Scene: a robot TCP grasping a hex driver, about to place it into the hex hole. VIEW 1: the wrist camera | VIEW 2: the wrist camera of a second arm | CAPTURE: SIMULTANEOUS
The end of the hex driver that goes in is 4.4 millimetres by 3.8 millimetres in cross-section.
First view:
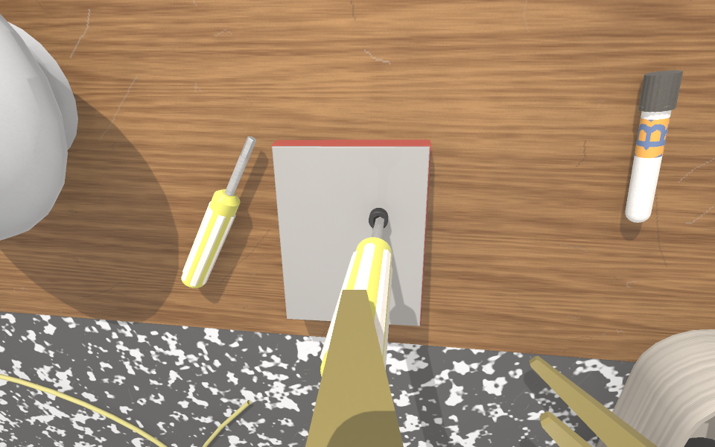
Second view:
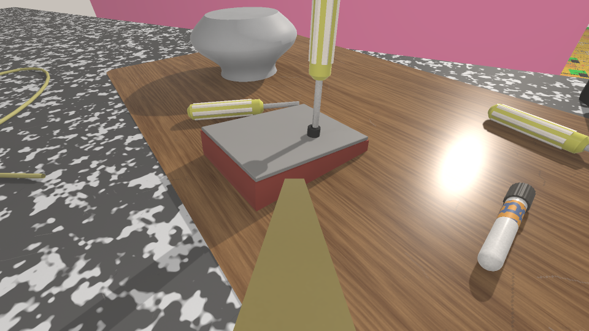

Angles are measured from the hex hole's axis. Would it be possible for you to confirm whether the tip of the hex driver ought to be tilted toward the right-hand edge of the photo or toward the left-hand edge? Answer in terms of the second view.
It ought to be tilted toward the left-hand edge.
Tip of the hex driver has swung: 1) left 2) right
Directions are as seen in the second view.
2
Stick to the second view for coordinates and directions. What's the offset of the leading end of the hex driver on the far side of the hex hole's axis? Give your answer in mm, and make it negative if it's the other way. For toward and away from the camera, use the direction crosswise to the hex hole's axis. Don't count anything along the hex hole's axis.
-0.5
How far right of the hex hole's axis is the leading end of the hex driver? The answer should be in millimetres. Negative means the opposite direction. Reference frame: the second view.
0.6
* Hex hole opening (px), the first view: [378, 220]
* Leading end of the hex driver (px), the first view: [379, 221]
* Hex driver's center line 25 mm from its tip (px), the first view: [375, 242]
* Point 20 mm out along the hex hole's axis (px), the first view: [375, 236]
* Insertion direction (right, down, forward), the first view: [0.11, -0.33, 0.94]
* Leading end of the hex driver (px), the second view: [315, 126]
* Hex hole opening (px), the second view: [314, 126]
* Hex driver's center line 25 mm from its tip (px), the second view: [318, 90]
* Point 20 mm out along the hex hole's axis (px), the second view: [317, 98]
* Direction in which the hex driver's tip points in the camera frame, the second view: [-0.04, 0.83, 0.55]
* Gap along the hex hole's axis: 0.2 mm
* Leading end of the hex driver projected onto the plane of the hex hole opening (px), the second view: [315, 127]
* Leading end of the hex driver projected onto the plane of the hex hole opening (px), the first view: [379, 220]
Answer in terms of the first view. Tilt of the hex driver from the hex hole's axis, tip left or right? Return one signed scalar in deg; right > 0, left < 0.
1
